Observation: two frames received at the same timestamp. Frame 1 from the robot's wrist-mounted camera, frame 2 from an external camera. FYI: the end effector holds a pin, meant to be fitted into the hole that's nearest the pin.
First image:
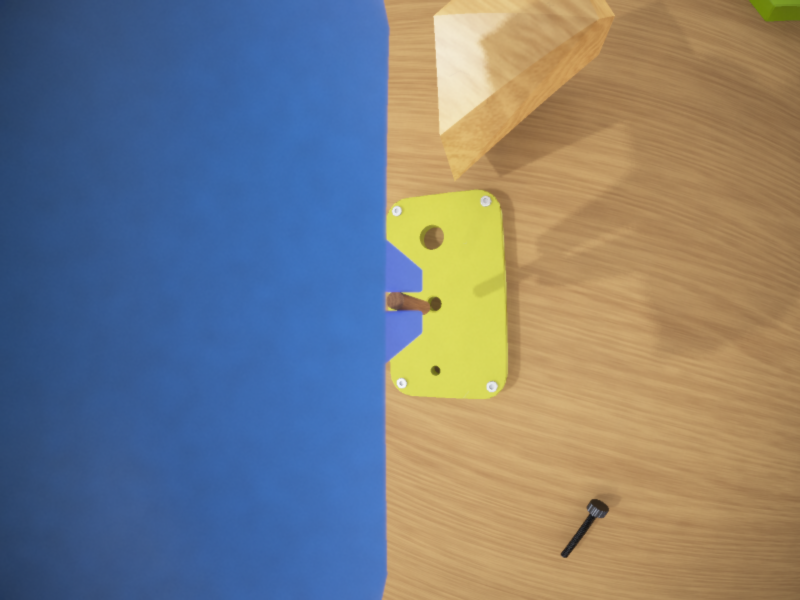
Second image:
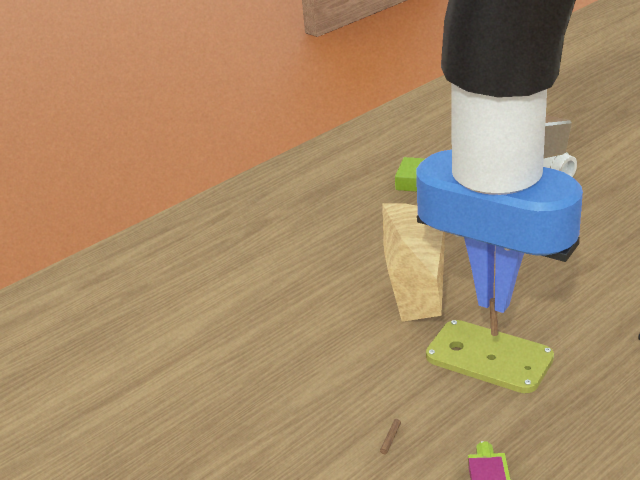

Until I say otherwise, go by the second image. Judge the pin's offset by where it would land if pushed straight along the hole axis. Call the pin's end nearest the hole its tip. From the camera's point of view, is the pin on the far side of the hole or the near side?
The far side

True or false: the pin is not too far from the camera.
False

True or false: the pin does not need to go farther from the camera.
True

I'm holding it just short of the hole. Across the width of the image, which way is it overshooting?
To the right.

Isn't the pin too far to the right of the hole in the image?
Yes

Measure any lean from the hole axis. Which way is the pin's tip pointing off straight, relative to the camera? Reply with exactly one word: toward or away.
toward

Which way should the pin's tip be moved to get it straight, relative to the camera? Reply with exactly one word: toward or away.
away

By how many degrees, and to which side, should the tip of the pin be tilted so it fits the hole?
3.4° to the left
